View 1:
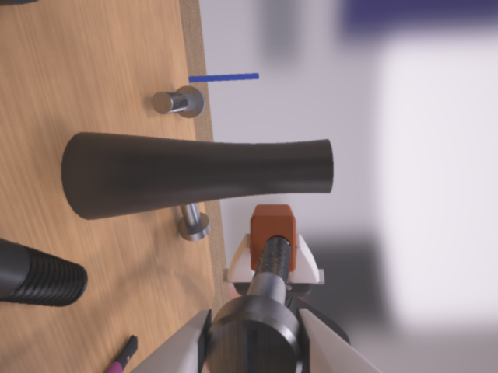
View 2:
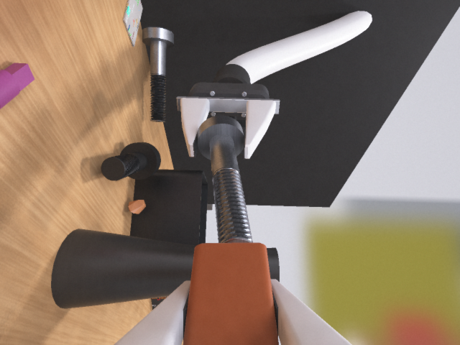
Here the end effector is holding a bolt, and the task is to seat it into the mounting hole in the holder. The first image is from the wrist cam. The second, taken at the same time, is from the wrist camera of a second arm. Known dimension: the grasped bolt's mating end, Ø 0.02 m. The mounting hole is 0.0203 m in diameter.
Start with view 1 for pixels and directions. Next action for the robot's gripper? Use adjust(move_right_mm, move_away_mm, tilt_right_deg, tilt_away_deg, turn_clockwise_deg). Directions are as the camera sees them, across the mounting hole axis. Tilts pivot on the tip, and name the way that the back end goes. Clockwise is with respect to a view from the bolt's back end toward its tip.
adjust(0.2, 2.1, 6, -6, 0)
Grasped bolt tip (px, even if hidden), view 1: [277, 249]
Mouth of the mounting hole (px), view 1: [277, 248]
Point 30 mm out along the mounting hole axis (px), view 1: [278, 260]
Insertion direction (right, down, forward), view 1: [0.04, -0.08, 1.00]
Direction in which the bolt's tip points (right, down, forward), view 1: [0.15, -0.18, 0.97]
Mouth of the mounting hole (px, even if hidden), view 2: [237, 263]
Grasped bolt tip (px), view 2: [236, 249]
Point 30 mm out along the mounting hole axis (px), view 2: [236, 221]
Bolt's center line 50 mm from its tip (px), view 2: [227, 185]
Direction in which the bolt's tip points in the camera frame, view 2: [0.13, 0.69, -0.71]
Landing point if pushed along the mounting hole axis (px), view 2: [236, 266]
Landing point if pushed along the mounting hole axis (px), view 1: [277, 245]

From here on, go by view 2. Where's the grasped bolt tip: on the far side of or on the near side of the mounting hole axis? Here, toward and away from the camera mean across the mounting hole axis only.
Far side

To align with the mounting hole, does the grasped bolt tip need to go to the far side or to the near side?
Near side
